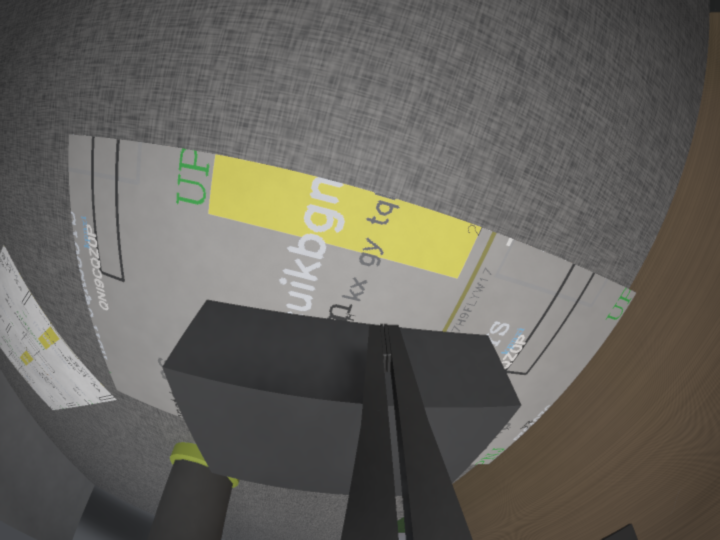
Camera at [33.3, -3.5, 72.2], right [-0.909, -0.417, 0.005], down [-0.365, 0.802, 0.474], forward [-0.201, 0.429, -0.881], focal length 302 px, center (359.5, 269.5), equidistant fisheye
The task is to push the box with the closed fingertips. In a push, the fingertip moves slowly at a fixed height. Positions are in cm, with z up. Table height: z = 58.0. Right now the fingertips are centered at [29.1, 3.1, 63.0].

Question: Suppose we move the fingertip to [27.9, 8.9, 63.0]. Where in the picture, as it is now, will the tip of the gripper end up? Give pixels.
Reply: [353, 414]

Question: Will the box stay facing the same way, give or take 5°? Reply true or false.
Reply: true

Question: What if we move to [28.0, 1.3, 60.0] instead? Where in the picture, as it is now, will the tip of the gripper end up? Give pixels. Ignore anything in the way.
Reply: [419, 269]

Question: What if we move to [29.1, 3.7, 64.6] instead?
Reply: [379, 370]

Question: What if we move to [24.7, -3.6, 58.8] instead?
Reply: [514, 203]

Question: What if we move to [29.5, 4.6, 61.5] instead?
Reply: [360, 330]

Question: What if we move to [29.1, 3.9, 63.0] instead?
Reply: [375, 344]

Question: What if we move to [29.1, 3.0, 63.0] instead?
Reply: [385, 329]

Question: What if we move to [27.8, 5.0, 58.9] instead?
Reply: [385, 315]

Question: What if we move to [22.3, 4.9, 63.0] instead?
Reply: [483, 393]
